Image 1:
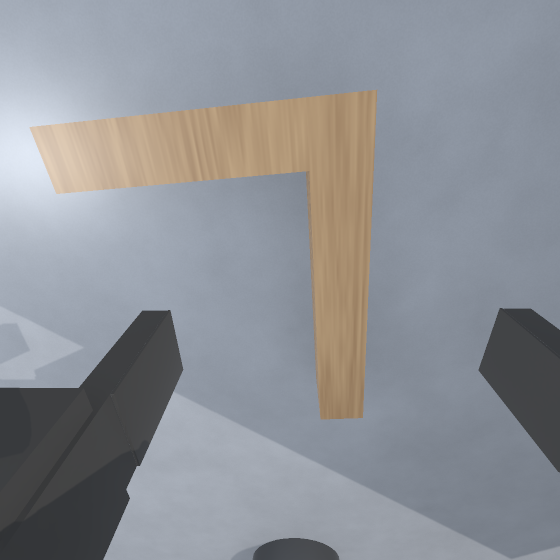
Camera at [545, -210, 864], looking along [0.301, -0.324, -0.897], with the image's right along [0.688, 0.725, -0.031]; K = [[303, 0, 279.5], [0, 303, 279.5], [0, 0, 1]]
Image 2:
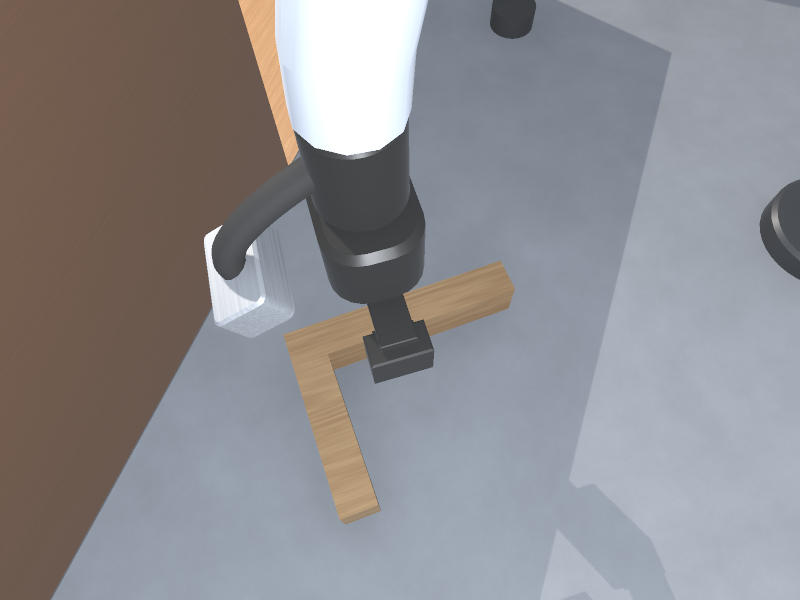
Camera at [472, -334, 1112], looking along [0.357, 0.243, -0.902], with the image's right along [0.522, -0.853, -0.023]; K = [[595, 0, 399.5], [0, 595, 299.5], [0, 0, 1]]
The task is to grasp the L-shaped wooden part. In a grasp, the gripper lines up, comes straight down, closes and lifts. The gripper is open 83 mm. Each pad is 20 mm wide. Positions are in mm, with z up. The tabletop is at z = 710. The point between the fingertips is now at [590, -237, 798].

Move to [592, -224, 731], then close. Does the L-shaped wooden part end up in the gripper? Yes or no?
Yes

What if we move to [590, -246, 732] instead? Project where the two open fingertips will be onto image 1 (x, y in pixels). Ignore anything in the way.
[211, 265] and [387, 264]
